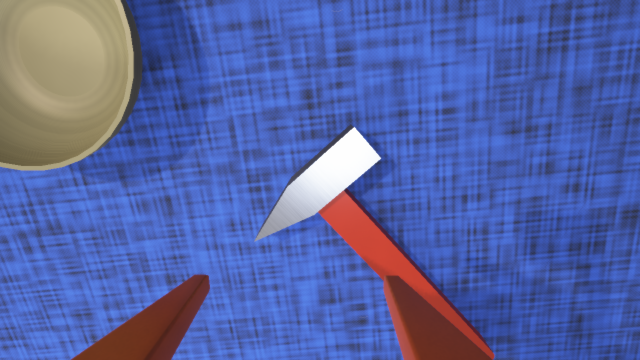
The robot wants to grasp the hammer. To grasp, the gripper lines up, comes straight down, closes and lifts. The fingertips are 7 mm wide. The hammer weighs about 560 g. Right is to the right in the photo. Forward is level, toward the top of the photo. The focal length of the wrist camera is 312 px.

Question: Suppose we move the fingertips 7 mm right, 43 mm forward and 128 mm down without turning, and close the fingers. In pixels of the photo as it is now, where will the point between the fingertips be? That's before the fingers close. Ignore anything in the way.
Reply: (319, 130)

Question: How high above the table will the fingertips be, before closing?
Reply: 3 mm

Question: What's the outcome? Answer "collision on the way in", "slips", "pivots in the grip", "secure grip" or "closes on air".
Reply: slips

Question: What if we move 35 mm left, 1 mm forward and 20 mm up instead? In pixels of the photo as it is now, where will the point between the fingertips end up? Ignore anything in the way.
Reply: (180, 314)

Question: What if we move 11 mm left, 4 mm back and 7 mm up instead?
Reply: (264, 302)

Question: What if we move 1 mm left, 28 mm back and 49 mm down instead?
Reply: (303, 276)

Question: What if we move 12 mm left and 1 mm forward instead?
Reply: (264, 280)

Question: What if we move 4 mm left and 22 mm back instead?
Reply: (287, 331)

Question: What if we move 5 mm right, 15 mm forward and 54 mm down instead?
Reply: (313, 198)

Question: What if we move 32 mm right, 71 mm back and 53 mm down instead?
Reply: (359, 336)
